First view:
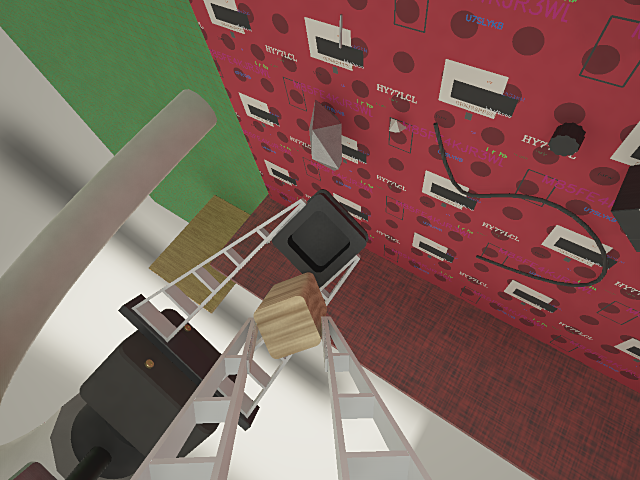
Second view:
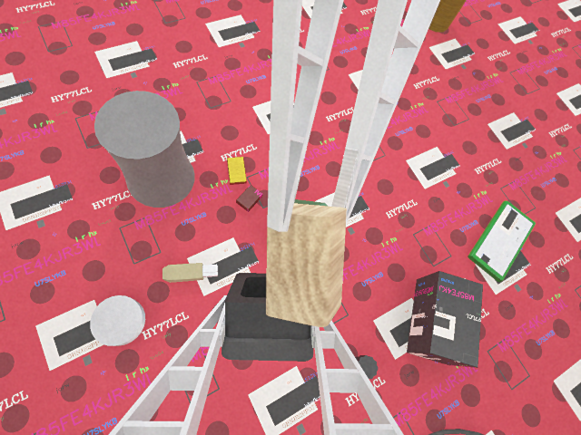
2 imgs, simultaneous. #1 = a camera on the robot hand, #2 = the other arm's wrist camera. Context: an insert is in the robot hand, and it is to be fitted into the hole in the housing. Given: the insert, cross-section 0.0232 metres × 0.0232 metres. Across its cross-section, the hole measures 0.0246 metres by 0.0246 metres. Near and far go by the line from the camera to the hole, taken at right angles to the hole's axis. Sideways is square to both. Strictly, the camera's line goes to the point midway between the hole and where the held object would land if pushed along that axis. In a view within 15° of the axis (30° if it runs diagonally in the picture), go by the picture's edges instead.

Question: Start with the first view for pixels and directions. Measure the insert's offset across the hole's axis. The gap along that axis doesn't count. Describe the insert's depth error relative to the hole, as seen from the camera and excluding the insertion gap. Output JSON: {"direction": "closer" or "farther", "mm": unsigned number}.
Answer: {"direction": "farther", "mm": 31}
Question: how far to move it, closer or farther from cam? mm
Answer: closer, 31 mm
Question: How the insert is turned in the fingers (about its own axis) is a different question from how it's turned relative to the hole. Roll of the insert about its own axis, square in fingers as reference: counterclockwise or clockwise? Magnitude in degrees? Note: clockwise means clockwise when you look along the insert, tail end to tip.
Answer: counterclockwise, 22 degrees
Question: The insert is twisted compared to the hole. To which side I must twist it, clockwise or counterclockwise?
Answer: Counterclockwise
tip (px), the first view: (299,299)
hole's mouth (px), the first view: (318,242)
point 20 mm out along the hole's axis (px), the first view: (314,250)
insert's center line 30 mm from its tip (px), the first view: (289,321)
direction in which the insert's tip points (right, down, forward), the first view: [0.09, -0.18, 0.98]
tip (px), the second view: (304,308)
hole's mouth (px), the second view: (270,286)
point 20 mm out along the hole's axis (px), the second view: (271,243)
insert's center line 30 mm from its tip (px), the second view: (307,229)
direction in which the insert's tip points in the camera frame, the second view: [-0.03, 0.98, 0.18]
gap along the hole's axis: 3 mm
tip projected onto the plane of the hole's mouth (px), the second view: (304,315)
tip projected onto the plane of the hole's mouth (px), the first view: (300,297)
